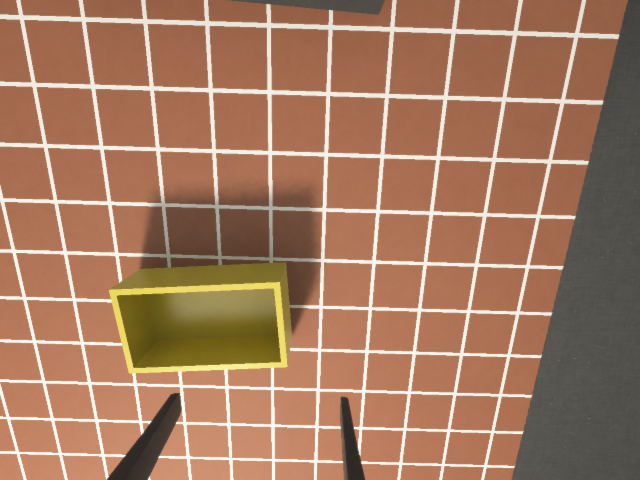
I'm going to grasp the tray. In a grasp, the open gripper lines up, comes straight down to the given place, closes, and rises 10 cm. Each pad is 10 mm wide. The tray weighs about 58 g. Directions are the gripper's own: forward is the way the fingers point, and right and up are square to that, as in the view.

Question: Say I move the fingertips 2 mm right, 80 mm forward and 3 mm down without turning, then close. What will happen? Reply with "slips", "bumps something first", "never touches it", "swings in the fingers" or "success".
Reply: never touches it
